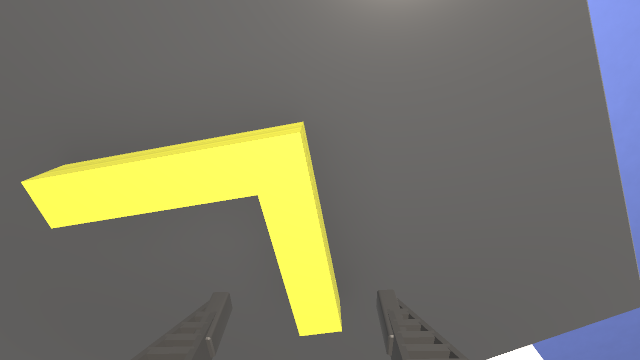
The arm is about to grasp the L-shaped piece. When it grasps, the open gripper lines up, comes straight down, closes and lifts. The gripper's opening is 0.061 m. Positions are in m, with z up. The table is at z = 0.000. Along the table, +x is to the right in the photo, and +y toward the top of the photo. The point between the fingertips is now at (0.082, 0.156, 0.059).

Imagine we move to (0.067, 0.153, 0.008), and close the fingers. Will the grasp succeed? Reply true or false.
true

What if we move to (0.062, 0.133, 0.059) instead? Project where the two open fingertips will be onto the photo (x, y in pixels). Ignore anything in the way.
(195, 338) and (329, 337)

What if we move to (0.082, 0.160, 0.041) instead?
(242, 264) and (370, 261)

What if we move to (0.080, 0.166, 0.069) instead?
(216, 302) and (379, 300)

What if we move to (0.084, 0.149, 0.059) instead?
(239, 313) and (381, 311)

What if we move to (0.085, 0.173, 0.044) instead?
(244, 245) and (381, 242)

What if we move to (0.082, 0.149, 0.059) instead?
(233, 312) and (375, 310)

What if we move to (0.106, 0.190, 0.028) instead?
(293, 195) and (422, 192)
